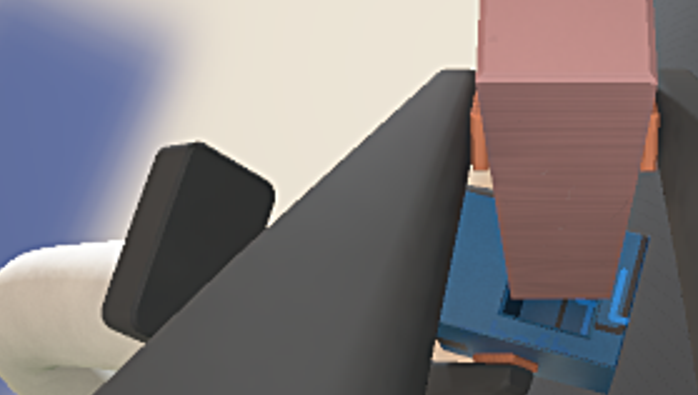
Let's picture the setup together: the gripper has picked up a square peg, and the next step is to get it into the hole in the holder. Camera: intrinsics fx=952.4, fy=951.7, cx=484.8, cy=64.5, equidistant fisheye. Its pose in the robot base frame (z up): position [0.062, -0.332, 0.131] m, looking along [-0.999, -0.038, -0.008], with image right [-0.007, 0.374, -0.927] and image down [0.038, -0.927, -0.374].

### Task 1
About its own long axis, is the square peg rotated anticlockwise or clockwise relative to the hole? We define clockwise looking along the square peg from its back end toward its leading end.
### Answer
anticlockwise
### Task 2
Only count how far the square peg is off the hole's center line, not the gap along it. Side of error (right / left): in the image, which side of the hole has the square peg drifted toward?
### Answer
Right
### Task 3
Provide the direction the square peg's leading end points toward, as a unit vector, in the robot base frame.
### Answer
[-0.86, -0.45, -0.25]
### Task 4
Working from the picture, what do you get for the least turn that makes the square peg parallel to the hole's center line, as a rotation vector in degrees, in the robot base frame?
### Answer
[0, 0, 0]
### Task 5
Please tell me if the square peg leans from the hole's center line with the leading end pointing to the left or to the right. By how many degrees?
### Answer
0°
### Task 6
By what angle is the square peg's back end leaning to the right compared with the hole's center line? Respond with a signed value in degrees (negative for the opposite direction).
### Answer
0
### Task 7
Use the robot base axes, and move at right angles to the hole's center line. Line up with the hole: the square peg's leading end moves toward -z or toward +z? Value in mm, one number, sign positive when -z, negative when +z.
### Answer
-0.9
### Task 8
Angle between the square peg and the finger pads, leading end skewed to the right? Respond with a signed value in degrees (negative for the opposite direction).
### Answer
0
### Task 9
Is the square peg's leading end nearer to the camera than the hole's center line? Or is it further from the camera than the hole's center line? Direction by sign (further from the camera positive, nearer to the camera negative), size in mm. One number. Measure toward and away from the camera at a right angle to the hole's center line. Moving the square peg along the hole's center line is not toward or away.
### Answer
-0.1
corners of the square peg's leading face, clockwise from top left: (518, 212), (604, 212), (605, 296), (516, 295)
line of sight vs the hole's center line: 15°
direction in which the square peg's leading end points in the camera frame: [0.07, 0.47, 0.88]
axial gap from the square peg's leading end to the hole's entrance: 22.4 mm
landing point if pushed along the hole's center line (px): (561, 283)
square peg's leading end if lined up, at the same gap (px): (556, 252)
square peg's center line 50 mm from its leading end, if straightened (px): (561, 155)
